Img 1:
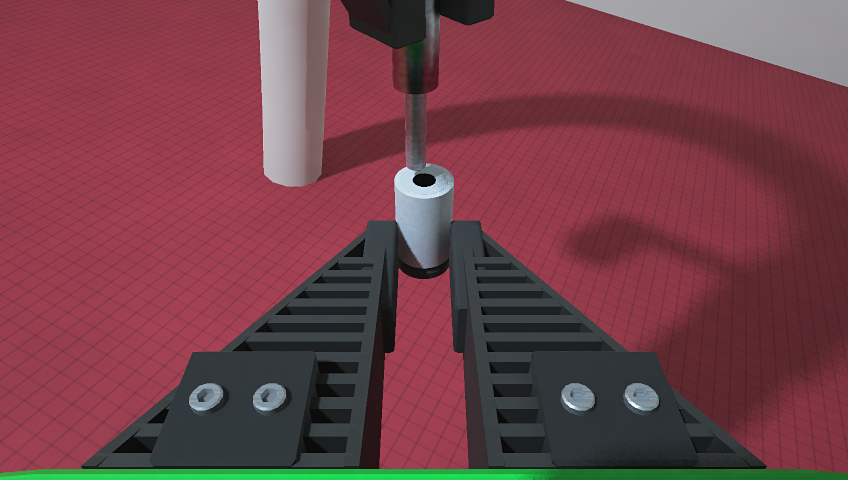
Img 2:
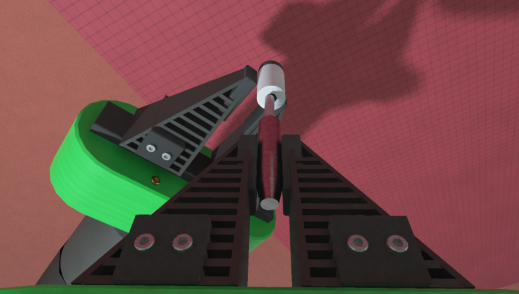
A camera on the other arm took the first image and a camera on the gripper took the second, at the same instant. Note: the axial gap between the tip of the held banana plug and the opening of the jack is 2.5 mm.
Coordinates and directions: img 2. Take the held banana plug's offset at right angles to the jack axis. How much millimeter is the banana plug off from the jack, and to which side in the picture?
1 mm to the left

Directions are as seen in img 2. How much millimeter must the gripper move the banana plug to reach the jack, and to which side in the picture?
1 mm to the right

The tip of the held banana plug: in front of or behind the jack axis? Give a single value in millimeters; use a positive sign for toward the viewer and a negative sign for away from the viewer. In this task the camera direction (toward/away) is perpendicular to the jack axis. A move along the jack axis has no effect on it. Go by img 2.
+2

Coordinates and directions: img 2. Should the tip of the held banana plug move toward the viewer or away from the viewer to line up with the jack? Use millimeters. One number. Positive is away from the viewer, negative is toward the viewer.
+2
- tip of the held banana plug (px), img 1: (415, 167)
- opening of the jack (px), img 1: (424, 180)
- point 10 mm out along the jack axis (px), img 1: (424, 137)
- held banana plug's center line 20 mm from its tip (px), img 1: (415, 73)
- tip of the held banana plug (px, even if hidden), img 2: (269, 97)
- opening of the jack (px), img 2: (271, 98)
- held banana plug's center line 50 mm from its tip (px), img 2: (269, 187)
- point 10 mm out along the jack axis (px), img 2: (271, 111)
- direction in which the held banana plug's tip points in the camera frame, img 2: [0.02, -0.65, 0.76]
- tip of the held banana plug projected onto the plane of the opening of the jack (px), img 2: (269, 94)
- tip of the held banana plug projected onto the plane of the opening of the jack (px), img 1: (415, 177)
